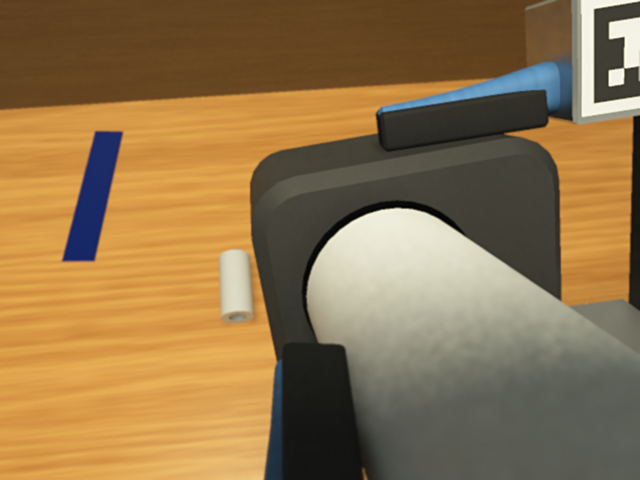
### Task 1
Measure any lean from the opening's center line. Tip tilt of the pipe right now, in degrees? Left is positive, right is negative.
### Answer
+3°
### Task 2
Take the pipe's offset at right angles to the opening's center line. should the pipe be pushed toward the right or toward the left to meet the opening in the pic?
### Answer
toward the right
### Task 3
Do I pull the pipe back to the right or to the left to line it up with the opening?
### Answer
right
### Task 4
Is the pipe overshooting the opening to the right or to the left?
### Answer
left
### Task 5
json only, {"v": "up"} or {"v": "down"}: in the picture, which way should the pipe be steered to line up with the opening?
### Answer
{"v": "down"}
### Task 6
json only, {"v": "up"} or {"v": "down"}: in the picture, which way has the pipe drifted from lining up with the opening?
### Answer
{"v": "up"}
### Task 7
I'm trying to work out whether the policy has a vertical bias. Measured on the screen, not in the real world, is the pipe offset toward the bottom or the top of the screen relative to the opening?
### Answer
Top
